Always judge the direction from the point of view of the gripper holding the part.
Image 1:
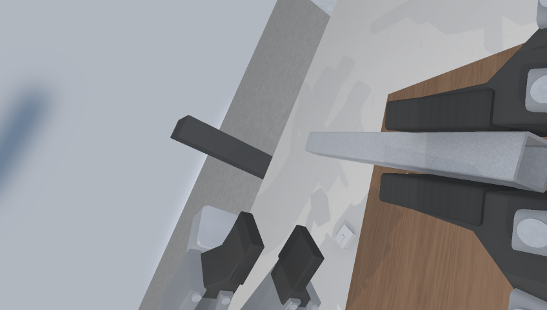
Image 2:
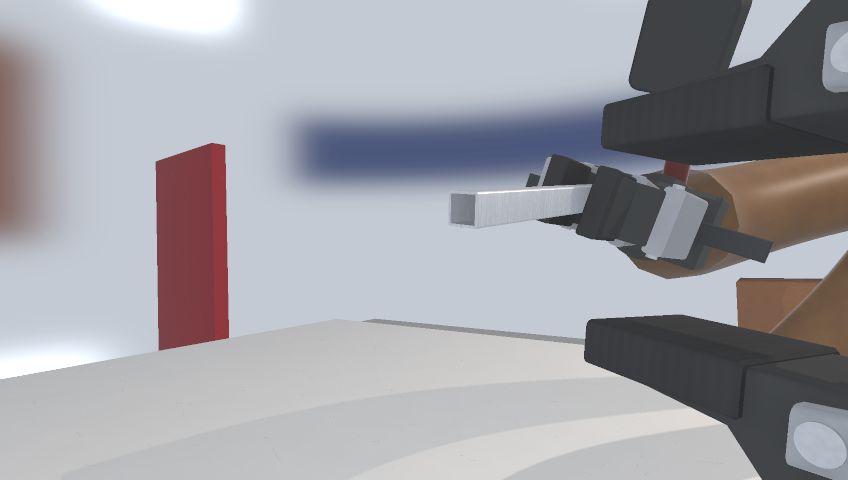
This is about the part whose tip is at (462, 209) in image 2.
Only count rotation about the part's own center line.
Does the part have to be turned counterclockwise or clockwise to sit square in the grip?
Counterclockwise

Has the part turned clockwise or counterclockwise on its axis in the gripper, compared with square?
Clockwise
